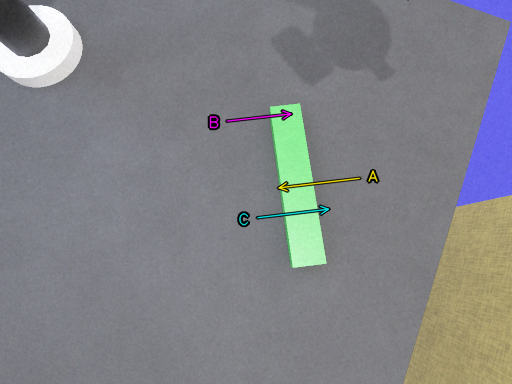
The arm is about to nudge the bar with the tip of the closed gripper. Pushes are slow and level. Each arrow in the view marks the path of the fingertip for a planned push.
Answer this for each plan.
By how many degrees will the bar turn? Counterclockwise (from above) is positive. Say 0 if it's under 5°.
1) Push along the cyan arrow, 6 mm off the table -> 33
